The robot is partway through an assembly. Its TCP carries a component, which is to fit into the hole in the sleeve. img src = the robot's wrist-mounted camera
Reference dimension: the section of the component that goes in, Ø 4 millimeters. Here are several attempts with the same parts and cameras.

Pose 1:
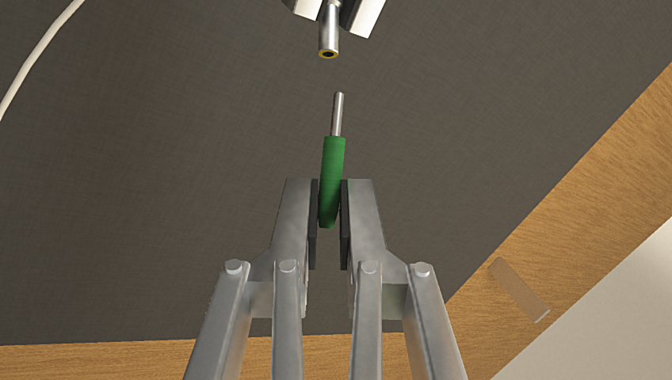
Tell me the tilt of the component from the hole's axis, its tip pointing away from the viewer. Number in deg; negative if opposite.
-5

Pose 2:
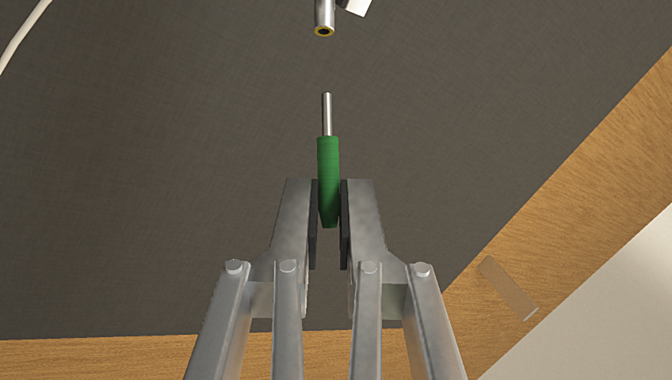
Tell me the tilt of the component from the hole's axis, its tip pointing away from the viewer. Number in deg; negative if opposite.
-3

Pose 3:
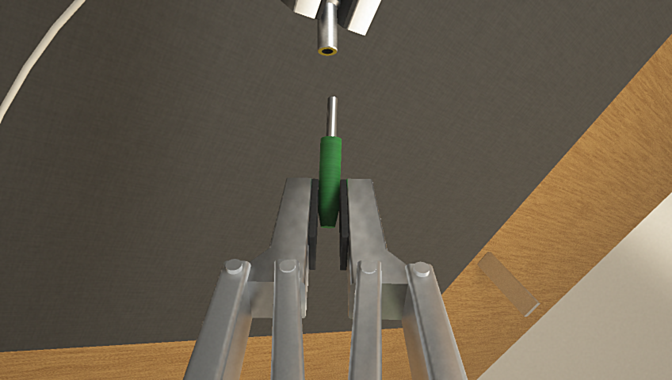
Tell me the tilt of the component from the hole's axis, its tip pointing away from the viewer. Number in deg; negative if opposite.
5

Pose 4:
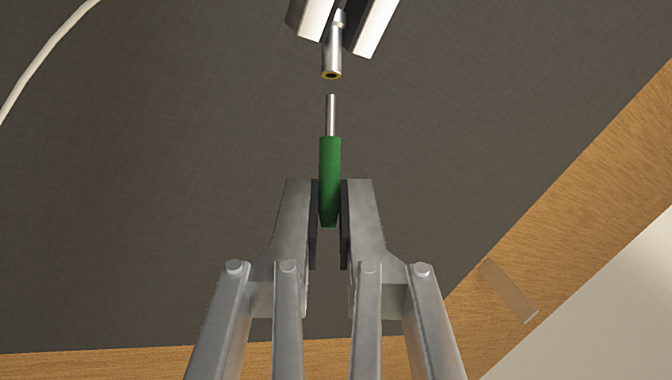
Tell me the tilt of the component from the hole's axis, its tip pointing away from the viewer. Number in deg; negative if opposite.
0
